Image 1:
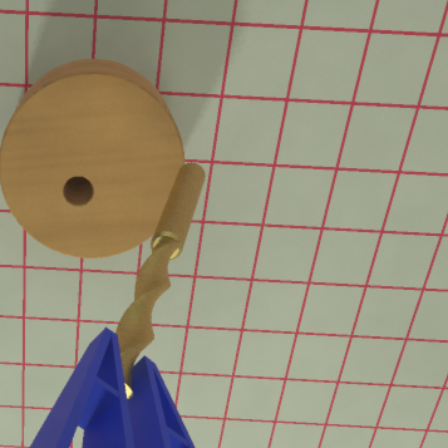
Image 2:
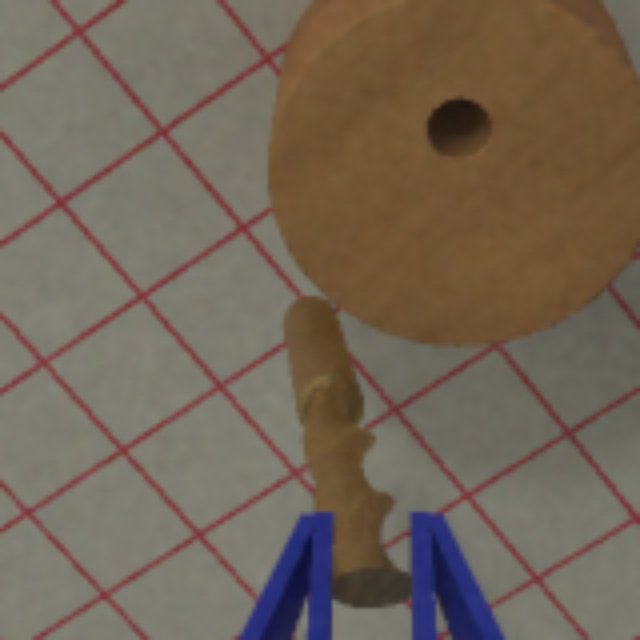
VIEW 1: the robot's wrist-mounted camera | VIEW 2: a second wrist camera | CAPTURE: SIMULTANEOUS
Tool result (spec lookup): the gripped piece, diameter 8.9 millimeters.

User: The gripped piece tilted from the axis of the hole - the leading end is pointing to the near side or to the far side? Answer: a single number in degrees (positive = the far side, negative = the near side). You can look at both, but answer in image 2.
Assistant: 16
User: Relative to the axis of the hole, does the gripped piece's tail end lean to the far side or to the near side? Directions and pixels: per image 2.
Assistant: near side
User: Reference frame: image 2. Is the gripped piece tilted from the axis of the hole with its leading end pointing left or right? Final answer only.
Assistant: left
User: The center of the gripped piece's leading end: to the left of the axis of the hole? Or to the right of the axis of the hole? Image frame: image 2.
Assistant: left
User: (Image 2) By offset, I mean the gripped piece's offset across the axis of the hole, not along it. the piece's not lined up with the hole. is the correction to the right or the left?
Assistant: to the right
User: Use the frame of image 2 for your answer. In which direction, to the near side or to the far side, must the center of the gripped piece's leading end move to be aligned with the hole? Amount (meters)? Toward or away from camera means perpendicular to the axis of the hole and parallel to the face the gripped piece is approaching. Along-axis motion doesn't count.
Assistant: near side, 0.029 m
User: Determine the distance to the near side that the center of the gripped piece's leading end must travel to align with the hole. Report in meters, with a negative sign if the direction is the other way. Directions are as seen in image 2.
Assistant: 0.029
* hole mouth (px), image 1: [78, 191]
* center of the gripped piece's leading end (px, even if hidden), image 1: [192, 174]
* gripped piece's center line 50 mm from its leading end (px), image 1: [164, 251]
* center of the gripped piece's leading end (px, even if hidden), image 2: [310, 322]
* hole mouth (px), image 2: [459, 129]
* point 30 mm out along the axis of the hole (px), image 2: [470, 213]
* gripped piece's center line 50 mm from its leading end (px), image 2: [332, 414]
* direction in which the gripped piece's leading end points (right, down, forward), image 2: [-0.09, -0.03, 1.00]
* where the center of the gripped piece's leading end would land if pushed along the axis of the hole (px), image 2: [312, 297]
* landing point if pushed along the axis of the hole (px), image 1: [189, 168]
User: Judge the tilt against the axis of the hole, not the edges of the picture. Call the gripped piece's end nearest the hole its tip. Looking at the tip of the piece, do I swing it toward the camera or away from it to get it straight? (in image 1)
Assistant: Away
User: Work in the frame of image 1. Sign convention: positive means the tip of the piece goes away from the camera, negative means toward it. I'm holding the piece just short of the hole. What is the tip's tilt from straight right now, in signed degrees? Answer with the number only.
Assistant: -6
